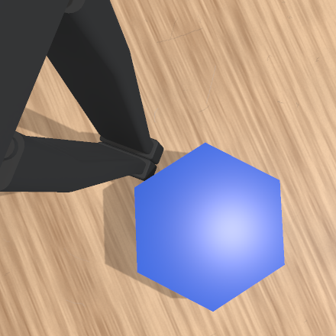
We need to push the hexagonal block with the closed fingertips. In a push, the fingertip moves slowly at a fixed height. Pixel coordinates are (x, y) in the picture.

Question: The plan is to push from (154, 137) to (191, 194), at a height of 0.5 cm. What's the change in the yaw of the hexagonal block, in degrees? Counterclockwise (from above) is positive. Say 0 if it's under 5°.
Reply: 0
